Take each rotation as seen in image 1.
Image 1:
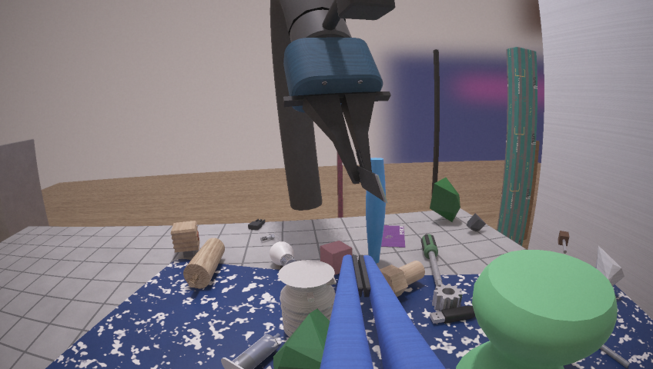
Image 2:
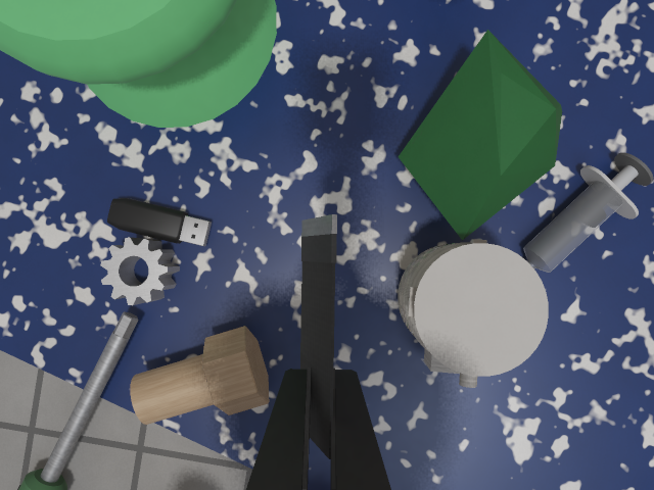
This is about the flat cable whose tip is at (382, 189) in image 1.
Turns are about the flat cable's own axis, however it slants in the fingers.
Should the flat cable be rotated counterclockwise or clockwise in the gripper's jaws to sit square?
Clockwise
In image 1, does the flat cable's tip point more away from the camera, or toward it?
Toward
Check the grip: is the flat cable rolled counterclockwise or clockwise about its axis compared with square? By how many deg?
Counterclockwise, 18°
